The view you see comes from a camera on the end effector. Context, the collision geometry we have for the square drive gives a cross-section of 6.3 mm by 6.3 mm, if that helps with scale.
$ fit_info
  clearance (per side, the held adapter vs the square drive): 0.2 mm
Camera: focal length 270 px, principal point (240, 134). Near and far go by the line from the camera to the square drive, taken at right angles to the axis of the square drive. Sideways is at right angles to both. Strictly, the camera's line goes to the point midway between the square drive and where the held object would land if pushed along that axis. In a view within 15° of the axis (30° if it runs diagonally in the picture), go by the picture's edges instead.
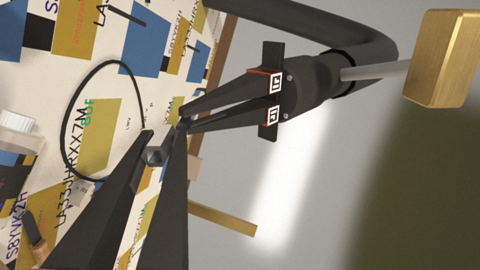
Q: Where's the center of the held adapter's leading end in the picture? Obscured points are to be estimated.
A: (167, 133)
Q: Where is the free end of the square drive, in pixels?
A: (181, 130)
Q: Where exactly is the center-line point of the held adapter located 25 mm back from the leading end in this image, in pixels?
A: (156, 152)
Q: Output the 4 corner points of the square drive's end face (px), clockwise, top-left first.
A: (175, 125), (186, 126), (186, 135), (176, 135)
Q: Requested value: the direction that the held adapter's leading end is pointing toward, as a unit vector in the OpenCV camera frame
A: [-0.04, -0.38, 0.92]
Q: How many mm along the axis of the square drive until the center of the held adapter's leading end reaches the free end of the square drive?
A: 5 mm
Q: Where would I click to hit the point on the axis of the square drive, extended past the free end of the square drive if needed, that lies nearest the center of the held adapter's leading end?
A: (179, 134)
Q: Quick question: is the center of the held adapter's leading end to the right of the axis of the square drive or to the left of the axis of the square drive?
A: left
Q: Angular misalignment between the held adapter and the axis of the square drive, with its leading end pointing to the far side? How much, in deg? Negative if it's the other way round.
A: 3
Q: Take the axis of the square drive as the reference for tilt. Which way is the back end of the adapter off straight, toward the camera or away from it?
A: Toward the camera, by 3°.
